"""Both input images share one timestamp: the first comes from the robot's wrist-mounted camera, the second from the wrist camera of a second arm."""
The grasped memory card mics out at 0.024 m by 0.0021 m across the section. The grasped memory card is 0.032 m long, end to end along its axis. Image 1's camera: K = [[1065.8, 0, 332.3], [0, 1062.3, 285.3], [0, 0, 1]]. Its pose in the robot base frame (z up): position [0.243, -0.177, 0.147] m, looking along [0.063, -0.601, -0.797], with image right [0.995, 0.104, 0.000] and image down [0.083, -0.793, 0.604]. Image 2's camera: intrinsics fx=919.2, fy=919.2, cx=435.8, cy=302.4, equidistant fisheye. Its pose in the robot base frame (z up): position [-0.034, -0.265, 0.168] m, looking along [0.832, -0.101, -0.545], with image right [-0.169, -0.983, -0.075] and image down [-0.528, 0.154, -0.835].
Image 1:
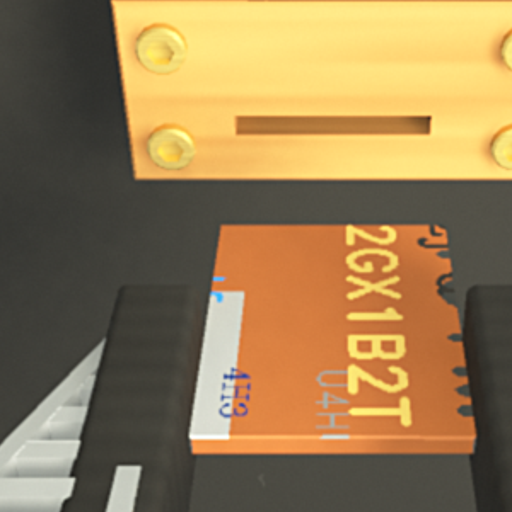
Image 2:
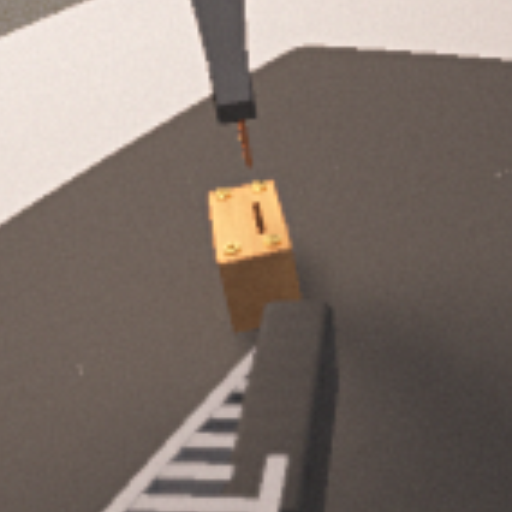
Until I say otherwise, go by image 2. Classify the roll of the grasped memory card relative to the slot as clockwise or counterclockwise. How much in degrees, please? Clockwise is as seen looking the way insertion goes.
0.0 degrees
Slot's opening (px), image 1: (332, 125)
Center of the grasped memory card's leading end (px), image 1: (333, 232)
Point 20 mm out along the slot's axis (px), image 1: (332, 212)
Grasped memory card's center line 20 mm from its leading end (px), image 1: (332, 353)
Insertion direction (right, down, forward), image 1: [0.00, -0.60, 0.80]
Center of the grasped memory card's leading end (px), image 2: (246, 153)
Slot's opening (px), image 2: (258, 217)
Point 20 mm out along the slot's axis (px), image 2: (249, 164)
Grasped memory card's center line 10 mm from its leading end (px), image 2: (241, 126)
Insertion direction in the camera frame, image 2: [0.07, 0.84, 0.54]
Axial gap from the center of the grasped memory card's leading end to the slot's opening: 24.1 mm
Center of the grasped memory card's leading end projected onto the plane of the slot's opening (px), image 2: (258, 217)
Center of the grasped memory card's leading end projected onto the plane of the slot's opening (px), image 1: (333, 125)
